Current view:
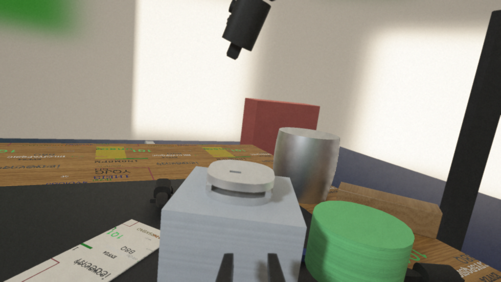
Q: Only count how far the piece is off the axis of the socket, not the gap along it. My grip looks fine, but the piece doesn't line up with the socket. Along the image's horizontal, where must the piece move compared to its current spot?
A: To the right of it.
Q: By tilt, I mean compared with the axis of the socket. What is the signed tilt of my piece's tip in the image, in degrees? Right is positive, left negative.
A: -18°
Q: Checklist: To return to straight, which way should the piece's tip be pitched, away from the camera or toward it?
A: The tip should be pitched 10° toward the camera.
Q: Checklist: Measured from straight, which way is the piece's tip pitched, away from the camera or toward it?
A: The tip is pitched 10° away from the camera.
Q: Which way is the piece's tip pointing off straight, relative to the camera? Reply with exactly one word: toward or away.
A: away
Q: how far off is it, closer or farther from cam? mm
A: farther, 4.8 mm
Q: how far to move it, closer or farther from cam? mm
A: closer, 4.8 mm
